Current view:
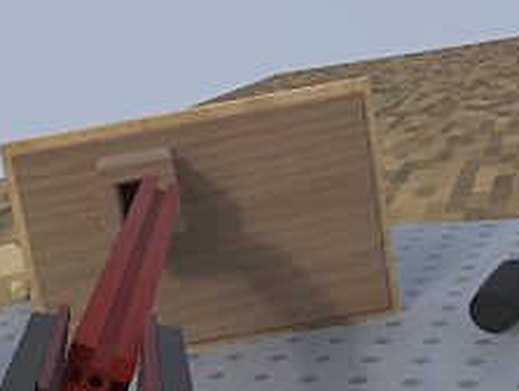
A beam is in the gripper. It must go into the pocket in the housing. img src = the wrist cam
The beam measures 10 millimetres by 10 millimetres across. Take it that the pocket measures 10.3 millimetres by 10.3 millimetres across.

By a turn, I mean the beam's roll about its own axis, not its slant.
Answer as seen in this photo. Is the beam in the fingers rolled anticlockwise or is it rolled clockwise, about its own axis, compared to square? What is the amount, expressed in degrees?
Clockwise, 10°
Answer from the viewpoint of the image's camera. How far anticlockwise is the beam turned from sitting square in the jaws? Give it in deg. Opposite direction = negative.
-10
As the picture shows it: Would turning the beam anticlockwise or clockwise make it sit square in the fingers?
Anticlockwise
